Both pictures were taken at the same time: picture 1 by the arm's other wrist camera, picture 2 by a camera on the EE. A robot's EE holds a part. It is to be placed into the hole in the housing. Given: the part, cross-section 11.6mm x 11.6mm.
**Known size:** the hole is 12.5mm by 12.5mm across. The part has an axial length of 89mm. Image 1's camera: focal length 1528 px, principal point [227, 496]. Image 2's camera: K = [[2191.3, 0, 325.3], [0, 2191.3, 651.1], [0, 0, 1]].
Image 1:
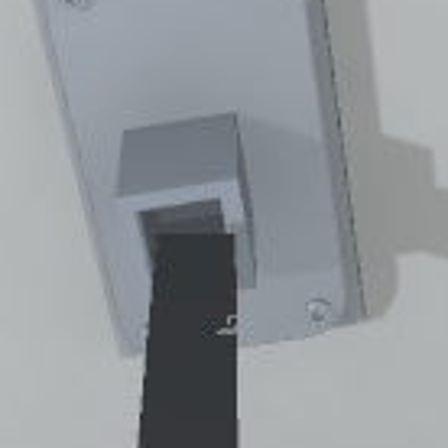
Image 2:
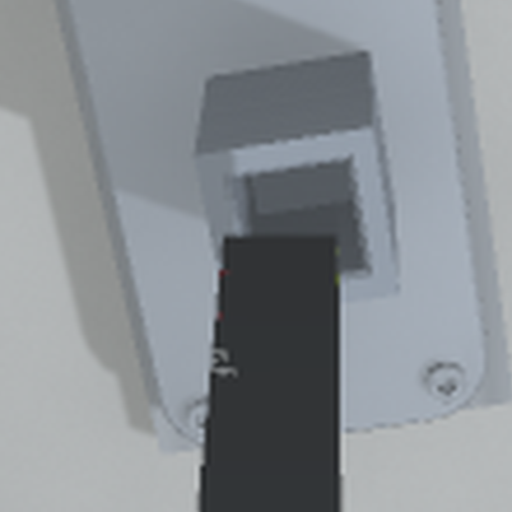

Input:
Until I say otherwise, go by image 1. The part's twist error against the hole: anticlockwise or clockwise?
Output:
The twist error is clockwise.

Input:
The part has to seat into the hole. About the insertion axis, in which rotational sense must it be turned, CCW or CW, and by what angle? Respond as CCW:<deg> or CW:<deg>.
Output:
CCW:10

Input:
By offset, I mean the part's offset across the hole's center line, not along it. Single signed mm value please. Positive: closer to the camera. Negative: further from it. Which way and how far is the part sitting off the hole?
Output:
1.9

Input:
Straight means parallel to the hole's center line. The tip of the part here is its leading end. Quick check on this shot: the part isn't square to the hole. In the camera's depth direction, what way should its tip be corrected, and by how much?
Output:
Toward the camera, 2°

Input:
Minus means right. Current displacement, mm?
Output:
-1.5 mm

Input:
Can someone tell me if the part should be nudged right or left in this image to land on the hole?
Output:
It should be nudged left.
